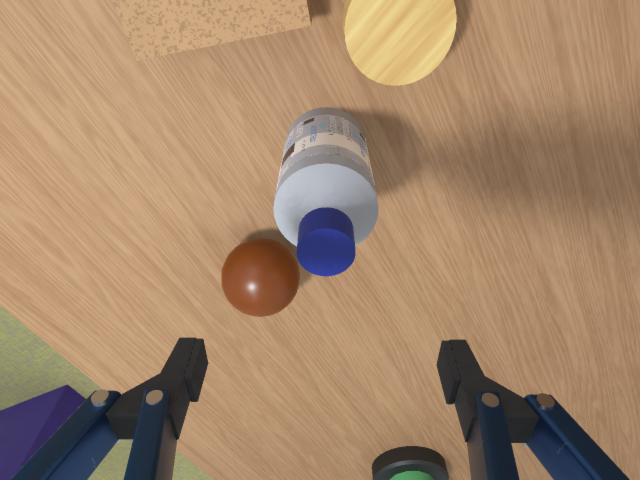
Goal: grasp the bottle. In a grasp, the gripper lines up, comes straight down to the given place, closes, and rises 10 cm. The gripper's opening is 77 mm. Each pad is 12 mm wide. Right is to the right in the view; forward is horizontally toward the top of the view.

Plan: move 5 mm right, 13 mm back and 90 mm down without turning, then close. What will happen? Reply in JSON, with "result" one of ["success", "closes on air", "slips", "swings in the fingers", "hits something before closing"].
{"result": "success"}

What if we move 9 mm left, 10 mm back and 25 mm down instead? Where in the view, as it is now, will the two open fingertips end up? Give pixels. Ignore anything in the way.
(199, 317) and (397, 319)

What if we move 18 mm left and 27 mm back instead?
(168, 401) and (379, 402)
